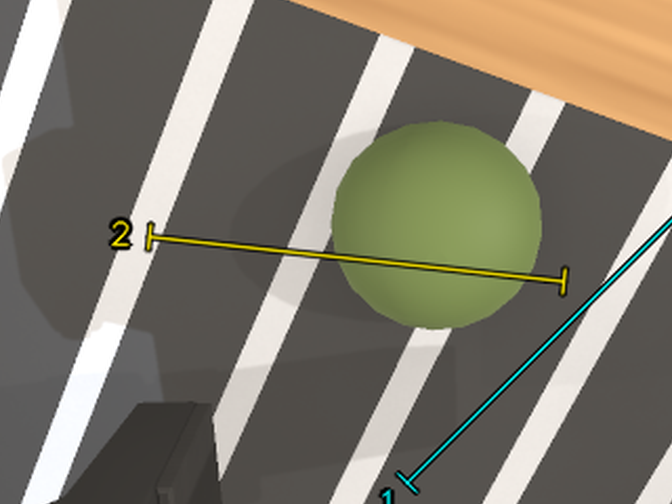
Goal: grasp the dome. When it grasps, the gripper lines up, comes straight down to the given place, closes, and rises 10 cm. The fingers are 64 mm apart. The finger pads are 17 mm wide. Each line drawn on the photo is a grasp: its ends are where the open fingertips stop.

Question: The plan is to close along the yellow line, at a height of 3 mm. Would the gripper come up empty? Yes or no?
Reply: No
